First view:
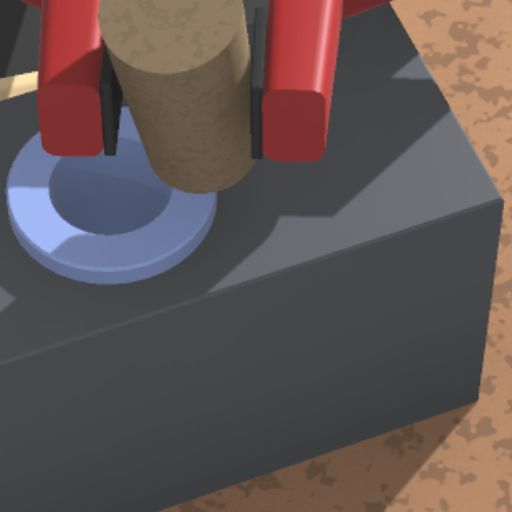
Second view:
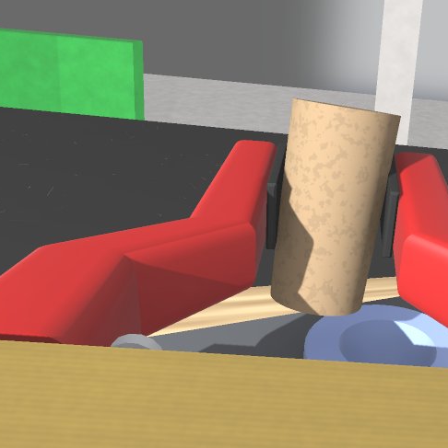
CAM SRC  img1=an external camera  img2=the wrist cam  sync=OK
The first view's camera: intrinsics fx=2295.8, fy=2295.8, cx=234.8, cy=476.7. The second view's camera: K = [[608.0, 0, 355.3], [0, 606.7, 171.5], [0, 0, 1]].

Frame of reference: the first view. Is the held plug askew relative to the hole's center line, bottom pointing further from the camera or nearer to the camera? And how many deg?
10 deg further

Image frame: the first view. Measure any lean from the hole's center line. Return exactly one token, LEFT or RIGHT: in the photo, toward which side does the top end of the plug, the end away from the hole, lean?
LEFT

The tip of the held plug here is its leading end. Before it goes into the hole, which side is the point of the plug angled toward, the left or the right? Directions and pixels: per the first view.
It's angled toward the right.

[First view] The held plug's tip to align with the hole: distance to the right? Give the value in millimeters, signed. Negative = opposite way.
-14.4

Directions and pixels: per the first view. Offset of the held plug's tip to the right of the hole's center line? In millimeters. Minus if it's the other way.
14.4
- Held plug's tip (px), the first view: (203, 142)
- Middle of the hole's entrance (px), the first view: (110, 185)
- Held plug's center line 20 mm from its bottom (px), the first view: (186, 72)
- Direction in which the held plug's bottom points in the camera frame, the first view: [0.11, 0.36, 0.93]
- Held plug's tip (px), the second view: (316, 298)
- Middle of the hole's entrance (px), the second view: (387, 346)
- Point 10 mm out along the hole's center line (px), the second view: (392, 300)
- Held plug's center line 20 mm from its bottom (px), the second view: (332, 194)
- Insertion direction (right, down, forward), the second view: [-0.08, 0.95, 0.30]
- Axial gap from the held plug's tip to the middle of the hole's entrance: 9.8 mm
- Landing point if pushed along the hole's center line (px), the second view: (313, 343)
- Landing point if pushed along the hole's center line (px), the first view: (205, 184)

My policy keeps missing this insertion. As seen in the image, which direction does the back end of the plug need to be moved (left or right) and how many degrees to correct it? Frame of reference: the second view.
Left, 4 degrees
